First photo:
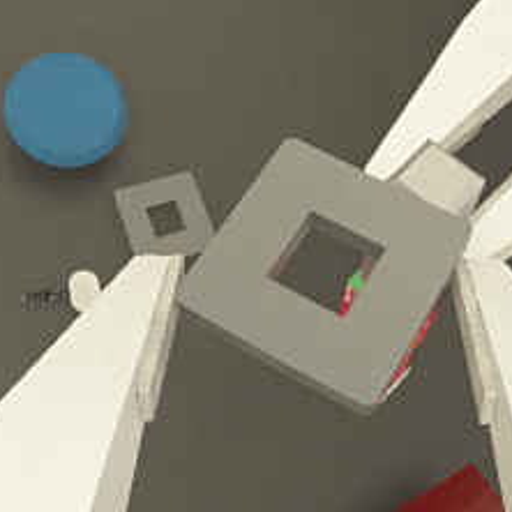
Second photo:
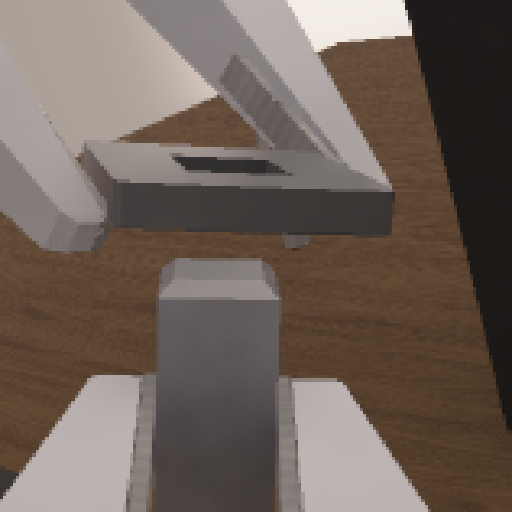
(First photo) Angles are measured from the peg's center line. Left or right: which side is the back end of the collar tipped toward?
Left

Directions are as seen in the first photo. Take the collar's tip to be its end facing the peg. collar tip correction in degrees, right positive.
-3

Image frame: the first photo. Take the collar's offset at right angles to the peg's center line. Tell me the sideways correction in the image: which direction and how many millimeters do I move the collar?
Right, 16.2 mm

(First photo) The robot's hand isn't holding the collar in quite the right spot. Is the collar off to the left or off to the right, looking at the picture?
It's off to the left.

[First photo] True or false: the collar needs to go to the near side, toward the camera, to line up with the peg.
False

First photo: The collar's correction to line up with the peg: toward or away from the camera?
Away

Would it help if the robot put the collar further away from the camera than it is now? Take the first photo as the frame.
Yes

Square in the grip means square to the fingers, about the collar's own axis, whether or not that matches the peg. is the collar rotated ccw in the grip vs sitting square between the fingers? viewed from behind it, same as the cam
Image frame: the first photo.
no

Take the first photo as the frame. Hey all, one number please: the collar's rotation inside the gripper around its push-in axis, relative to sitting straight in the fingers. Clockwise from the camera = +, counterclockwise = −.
30°

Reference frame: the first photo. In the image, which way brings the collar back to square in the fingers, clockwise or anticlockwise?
anticlockwise

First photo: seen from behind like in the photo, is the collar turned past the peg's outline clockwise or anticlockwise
anticlockwise

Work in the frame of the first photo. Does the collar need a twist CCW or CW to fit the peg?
It needs a 12° twist CW.
